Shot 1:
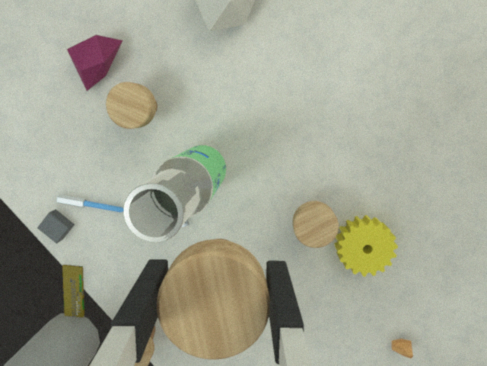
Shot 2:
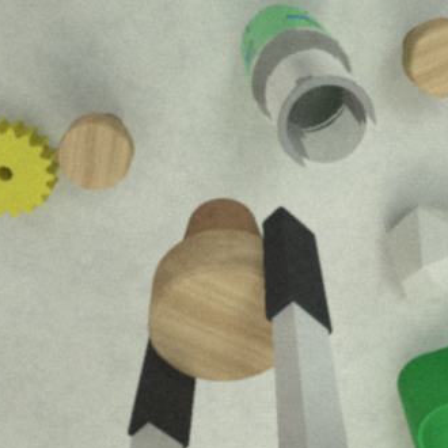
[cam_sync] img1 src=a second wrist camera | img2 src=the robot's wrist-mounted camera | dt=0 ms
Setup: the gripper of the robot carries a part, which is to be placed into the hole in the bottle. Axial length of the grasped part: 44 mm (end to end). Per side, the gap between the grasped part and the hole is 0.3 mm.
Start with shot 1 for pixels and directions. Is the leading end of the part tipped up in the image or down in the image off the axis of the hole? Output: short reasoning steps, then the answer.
Leading end at (219, 261)
30 mm back along its center line: (215, 289)
If it were straight, that would be at (207, 296)
The difference has a component of 6.1 px up in the image
At about 2.62 px/mm, that's 6.1 / 2.62 = 2.3 mm
Its back end leans asin(2.3 / 30) = 4° that way, so its leading end points down in the image
=> Down
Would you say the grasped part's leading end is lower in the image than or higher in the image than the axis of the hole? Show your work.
Leading end at (219, 261), hole at (153, 213)
Gap along the axis ≈ 31.8 mm
Pushed straight in, it lands at (227, 235)
Its miss has a component of 20.8 px down in the image
Scale that way ≈ 1.85 px/mm
Offset = 20.8 / 1.85 = 11.2 mm
=> Lower
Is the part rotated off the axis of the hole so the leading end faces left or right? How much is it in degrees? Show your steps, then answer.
Leading end at (219, 261)
30 mm back along its center line: (215, 289)
If it were straight, that would be at (207, 296)
The difference has a component of 7.9 px right
At about 2.82 px/mm, that's 7.9 / 2.82 = 2.8 mm
Its back end leans asin(2.8 / 30) = 5° that way, so its leading end points left
=> Left, 5°
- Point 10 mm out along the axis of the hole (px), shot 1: (146, 219)
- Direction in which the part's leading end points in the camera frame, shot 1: [-0.02, -0.12, 0.99]
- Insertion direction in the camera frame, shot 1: [0.07, -0.20, 0.98]
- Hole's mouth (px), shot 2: (326, 124)
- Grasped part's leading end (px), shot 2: (222, 228)
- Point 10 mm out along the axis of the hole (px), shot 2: (331, 134)
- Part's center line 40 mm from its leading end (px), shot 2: (224, 318)
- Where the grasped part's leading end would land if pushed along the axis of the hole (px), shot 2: (220, 187)
